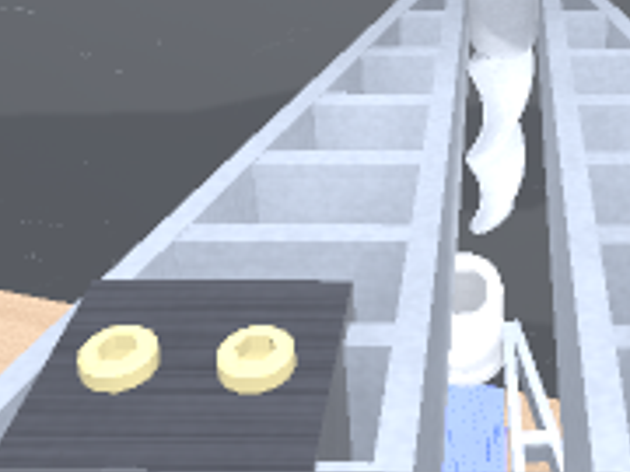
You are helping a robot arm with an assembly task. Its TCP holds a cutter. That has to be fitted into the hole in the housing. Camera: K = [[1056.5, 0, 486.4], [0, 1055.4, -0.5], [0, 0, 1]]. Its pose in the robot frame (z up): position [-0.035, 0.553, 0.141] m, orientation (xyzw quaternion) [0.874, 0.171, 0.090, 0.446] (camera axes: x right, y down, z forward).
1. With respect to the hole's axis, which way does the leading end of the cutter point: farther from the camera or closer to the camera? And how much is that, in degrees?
0 degrees

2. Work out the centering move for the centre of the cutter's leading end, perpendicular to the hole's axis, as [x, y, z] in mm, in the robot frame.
[-5.4, -2.3, -0.6]

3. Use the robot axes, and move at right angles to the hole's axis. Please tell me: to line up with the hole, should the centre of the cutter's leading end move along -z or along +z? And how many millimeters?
-z, 0.6 mm

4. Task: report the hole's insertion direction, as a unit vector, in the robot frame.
[0.39, -0.92, 0.09]

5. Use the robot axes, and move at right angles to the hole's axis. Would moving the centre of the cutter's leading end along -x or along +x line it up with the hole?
-x

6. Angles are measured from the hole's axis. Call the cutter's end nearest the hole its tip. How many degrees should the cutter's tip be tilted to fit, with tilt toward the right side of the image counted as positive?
2°

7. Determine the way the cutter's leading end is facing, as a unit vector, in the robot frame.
[0.35, -0.93, 0.09]

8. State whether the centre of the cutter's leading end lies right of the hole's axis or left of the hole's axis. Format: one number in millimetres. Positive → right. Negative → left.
5.9

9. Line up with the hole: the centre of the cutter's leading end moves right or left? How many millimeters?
Left, 5.9 mm

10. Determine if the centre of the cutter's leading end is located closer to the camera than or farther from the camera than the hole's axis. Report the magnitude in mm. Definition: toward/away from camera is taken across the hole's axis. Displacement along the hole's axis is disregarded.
Closer, 0.8 mm

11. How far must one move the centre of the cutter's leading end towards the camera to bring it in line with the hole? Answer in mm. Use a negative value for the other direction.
-0.8
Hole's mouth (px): [462, 288]
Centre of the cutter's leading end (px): [492, 214]
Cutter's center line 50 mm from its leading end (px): [502, 29]
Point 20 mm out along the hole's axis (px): [459, 237]
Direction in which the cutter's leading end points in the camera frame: [-0.02, 0.66, 0.75]
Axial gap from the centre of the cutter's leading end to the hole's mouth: 29.0 mm
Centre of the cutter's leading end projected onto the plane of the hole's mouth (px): [493, 290]
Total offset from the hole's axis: 5.9 mm
